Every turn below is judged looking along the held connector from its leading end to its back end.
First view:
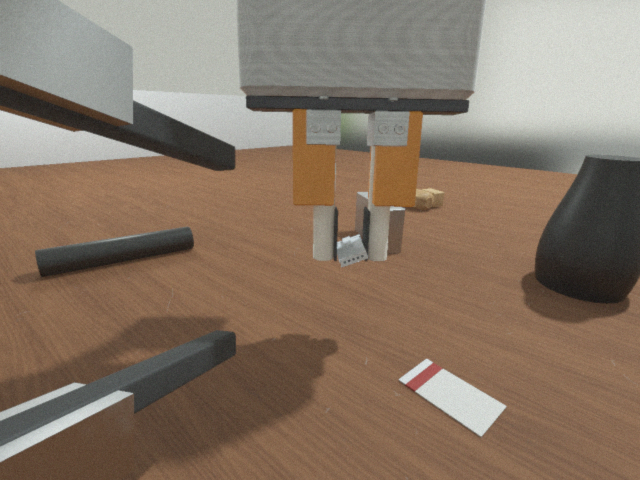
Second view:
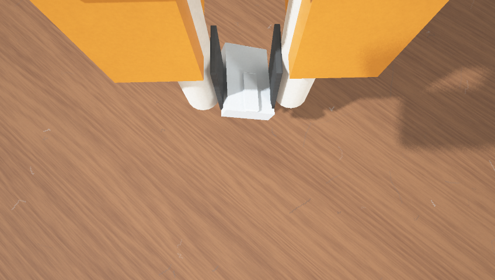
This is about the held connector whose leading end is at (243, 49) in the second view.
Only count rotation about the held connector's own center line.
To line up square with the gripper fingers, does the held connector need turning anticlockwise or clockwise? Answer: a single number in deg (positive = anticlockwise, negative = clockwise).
-21

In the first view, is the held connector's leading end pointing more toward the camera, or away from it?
toward
